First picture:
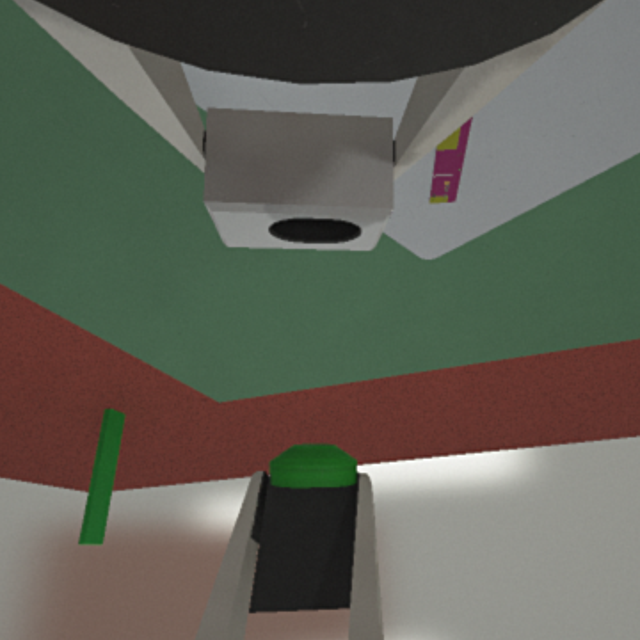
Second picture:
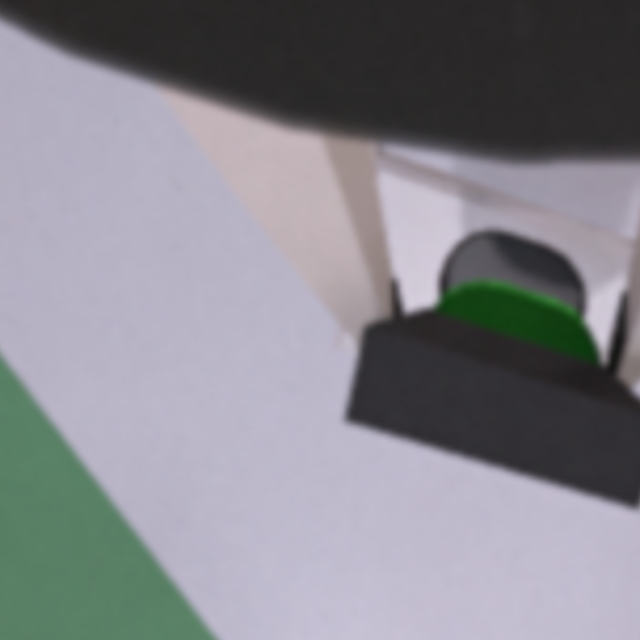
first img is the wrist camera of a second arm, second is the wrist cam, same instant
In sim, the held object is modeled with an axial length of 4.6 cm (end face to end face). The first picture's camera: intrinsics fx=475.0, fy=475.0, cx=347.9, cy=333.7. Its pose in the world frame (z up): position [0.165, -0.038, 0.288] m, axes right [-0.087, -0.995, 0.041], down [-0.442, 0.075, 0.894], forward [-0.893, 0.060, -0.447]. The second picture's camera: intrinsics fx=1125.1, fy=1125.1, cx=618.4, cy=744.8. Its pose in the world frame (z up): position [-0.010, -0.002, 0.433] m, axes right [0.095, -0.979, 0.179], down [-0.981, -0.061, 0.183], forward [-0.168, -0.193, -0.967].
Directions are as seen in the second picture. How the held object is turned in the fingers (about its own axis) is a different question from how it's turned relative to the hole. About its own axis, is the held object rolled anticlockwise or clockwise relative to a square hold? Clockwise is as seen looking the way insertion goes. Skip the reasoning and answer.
clockwise

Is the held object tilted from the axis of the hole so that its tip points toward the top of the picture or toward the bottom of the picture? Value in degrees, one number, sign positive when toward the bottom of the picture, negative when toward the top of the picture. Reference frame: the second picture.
0

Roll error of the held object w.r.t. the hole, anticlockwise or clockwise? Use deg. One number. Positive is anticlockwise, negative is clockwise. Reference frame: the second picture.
0

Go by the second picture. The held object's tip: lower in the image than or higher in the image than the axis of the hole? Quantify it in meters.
higher, 0.0008 m
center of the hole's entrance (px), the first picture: (315, 231)
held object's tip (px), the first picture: (314, 445)
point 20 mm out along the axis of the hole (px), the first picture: (315, 290)
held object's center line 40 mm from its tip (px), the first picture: (312, 581)
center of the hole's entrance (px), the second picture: (513, 298)
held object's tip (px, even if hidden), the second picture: (511, 354)
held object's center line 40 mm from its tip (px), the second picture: (508, 411)
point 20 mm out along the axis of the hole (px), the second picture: (512, 312)
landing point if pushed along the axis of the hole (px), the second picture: (512, 294)
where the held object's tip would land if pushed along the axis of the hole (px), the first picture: (314, 231)

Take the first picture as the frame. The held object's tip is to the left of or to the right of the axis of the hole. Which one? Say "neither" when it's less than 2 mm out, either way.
neither

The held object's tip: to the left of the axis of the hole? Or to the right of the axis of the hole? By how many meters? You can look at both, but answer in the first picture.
left, 0.0002 m
